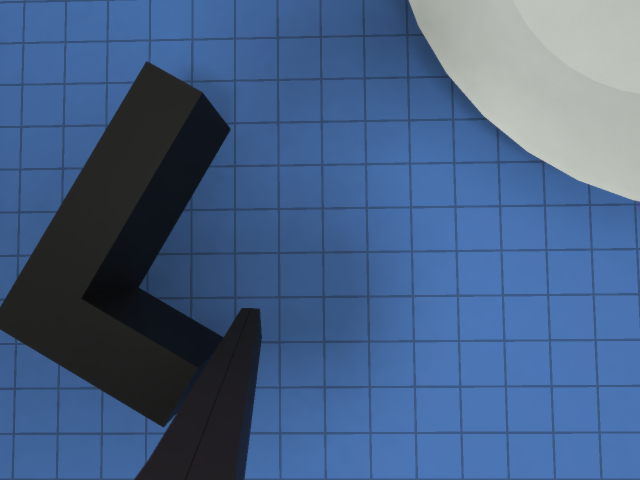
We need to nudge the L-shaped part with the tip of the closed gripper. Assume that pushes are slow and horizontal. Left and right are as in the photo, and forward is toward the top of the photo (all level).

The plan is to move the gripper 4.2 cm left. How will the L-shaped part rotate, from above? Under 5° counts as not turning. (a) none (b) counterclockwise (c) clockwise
c
